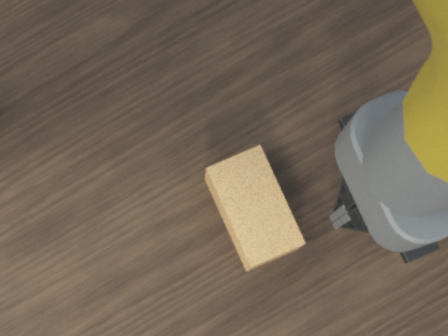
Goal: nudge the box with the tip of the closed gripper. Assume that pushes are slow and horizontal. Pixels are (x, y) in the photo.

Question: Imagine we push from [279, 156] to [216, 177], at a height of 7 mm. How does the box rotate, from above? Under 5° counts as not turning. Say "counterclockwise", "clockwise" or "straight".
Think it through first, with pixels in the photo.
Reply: In the photo, it goes mostly left.
The center of mass is at [253, 210].
The push's line passes above the center of mass.
Pushing left, above the center of mass, turns it counterclockwise.
Answer: counterclockwise
